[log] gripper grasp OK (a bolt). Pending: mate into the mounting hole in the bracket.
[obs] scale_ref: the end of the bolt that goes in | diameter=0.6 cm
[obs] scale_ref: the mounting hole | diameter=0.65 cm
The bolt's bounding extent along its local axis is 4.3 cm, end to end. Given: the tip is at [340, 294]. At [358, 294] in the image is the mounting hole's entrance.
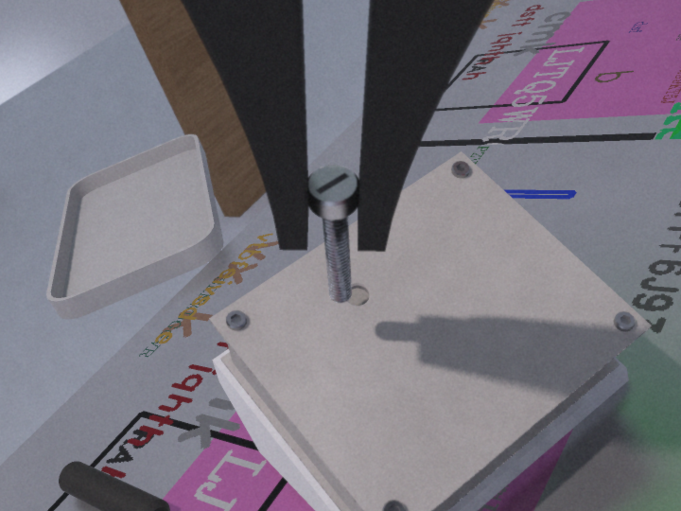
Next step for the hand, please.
Swing the bolt's tail end 3 degrees right and 4 degrees to the near side, pivoting on its tip. Move the bolt 4.7 mm right and 9.9 mm to the far side. Then slide it straight in.
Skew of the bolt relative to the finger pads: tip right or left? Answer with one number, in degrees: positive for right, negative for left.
+3
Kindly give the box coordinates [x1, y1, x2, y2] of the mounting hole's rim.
[346, 284, 369, 304]
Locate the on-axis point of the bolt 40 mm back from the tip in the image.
[333, 193]
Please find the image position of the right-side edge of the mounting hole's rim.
[369, 295]
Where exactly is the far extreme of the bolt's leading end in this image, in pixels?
[341, 284]
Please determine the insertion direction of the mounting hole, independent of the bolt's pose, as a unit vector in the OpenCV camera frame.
[-0.02, 0.47, 0.88]
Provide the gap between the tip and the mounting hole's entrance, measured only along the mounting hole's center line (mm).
17.6 mm
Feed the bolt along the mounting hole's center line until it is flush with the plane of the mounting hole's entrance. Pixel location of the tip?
[339, 324]
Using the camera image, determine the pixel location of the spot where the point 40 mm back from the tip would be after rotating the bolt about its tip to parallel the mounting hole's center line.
[343, 203]
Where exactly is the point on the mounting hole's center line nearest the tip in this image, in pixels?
[360, 262]
